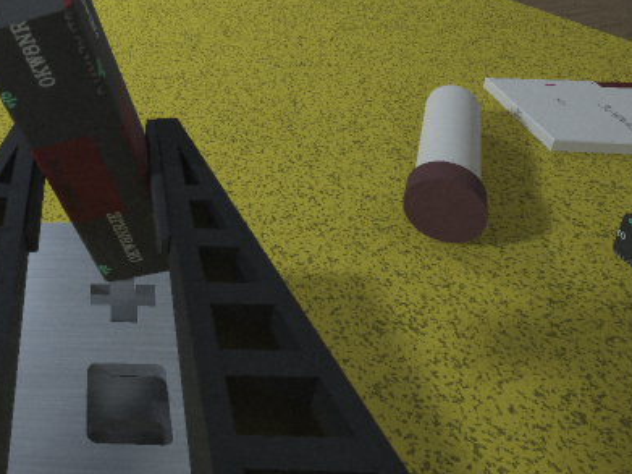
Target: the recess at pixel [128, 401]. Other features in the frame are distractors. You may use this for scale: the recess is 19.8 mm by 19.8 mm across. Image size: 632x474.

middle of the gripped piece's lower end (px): (139, 238)
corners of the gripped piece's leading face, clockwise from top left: (99, 212), (172, 197), (184, 268), (103, 283)
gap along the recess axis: 35 mm
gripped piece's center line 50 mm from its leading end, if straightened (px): (144, 47)
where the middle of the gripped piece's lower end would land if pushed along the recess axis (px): (136, 346)
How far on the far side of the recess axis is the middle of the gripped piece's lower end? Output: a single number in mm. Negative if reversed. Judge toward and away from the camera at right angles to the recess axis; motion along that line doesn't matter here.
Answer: 15
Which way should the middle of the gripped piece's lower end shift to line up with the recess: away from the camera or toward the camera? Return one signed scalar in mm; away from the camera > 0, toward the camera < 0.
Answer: -15
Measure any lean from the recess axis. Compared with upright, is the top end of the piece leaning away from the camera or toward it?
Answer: toward
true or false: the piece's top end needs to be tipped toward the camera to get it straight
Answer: false
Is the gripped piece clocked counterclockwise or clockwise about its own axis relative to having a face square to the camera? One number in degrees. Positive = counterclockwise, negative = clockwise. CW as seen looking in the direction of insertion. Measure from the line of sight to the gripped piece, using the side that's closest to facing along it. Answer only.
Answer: -17
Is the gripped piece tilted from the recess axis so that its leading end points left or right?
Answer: right
